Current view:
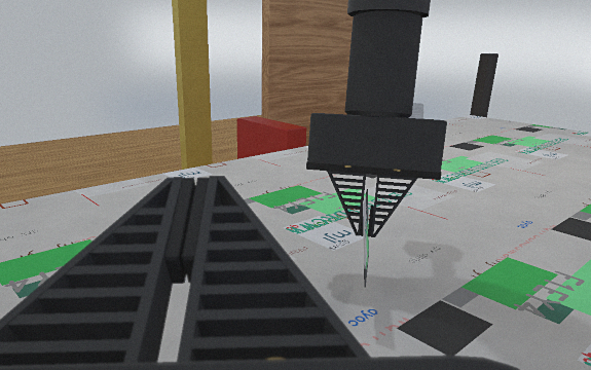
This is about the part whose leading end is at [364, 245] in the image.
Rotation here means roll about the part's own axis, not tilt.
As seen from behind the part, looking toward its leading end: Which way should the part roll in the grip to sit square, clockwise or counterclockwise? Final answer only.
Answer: counterclockwise
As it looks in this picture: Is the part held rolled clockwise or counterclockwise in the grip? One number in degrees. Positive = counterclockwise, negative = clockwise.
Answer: 6
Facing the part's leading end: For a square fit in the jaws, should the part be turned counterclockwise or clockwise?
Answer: clockwise
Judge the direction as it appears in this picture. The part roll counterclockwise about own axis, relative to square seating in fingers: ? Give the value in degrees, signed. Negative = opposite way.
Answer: 6
